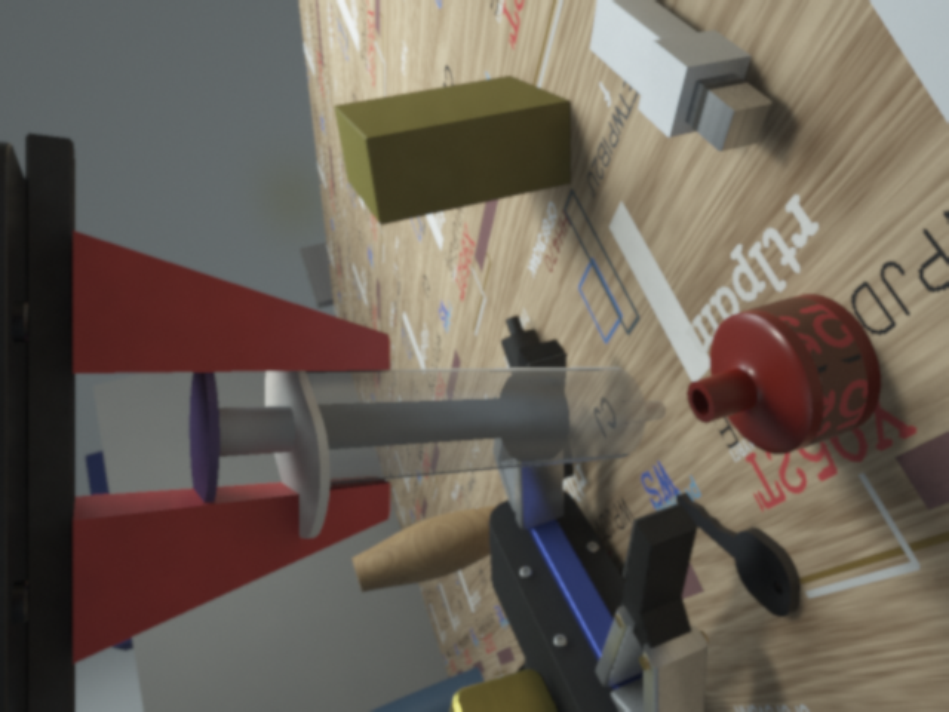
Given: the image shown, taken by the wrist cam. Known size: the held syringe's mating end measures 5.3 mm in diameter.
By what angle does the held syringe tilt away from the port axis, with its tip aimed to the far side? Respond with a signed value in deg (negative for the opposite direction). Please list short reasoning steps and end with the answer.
If it were straight, the held syringe would be seen about 62° from end-on
It's seen about 46° from end-on
Its tail end leans 62 - 46 = 16° to the near side, so its tip points to the far side
Answer: 16
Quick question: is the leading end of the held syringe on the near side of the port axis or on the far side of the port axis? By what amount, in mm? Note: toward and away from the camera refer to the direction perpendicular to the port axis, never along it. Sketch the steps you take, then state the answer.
Tip at x=659, y=410, port at x=700, y=402
Gap along the axis ≈ 6.2 mm
Pushed straight in, it lands at x=681, y=402
Its miss has a component of 17.3 px to the far side
Scale that way ≈ 2.24 px/mm
Offset = 17.3 / 2.24 = 7.7 mm
Answer: Far side, 7.7 mm
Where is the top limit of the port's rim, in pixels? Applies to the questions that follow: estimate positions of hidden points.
x=695, y=389
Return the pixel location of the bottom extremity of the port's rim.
x=705, y=415
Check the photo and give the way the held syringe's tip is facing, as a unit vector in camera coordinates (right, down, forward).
[0.88, 0.00, 0.48]
